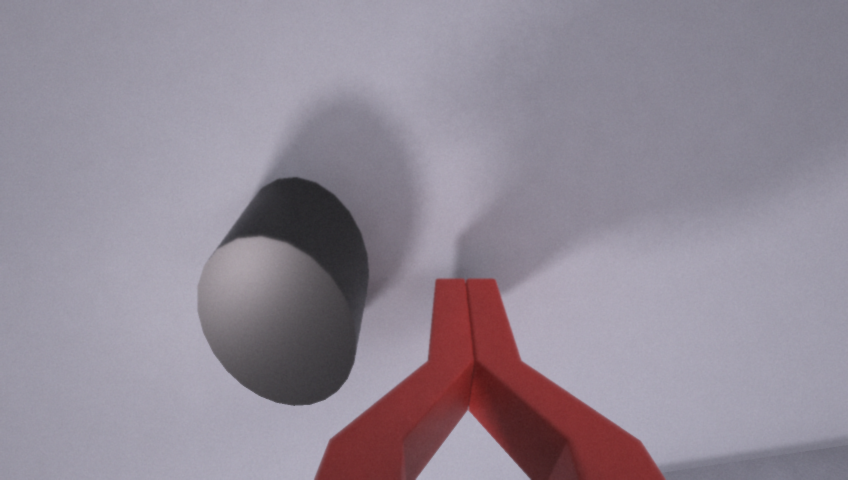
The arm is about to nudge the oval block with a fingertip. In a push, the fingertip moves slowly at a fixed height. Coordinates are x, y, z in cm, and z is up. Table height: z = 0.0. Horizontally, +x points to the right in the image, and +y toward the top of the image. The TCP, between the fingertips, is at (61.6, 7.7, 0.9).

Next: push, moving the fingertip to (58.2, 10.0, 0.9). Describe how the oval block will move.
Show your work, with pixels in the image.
The push goes from (463, 307) to (325, 236).
In the image, it goes mostly left.
The center of mass is at (295, 300). Projected to the push's height, it's at (298, 291).
The push's line passes above the center of mass.
Pushing left, above the center of mass, turns it counterclockwise.
Answer: It slides, and turns counterclockwise by about 35° (seen from above).
